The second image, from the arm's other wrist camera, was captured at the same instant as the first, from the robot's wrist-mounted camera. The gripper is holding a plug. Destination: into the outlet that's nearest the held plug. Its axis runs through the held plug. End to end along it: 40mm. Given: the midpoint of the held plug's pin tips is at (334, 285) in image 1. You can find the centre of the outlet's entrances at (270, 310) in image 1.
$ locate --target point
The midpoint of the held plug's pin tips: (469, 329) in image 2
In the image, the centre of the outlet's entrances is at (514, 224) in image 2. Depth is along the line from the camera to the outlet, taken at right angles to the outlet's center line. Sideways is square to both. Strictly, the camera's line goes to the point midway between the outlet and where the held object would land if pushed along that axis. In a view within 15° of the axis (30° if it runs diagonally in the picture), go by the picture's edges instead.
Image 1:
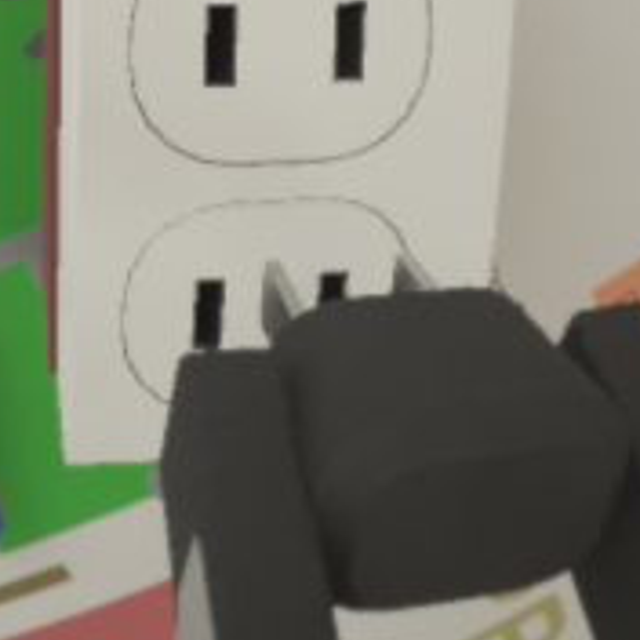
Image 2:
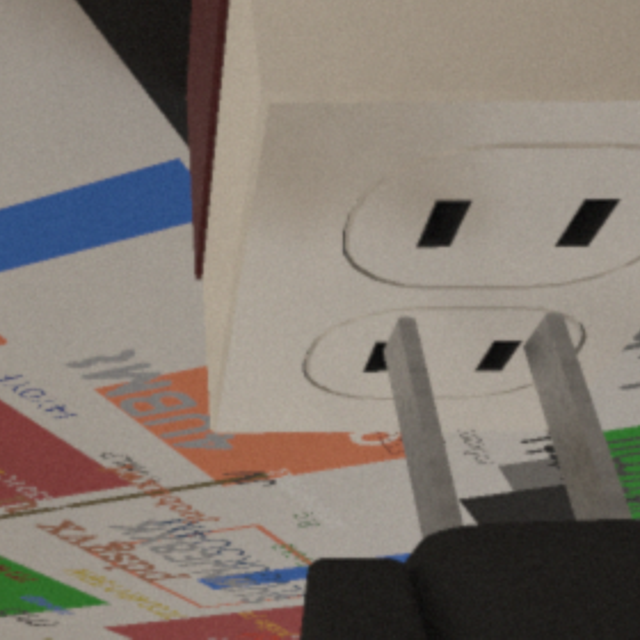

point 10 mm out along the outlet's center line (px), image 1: (294, 355)
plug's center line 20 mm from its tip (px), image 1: (396, 385)
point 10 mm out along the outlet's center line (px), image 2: (546, 329)
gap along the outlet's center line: 7.2 mm
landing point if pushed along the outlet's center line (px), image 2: (452, 256)
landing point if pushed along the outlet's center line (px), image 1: (314, 257)
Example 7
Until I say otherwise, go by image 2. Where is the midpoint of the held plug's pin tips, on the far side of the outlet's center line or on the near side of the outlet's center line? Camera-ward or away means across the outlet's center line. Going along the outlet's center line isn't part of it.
far side
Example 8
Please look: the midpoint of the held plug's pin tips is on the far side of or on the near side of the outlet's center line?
far side
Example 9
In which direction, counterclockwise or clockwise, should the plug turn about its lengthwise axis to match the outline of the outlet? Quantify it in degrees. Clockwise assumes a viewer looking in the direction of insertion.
0.0°
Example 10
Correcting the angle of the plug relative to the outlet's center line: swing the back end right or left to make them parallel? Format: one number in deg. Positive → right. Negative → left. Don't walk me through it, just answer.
-1.4
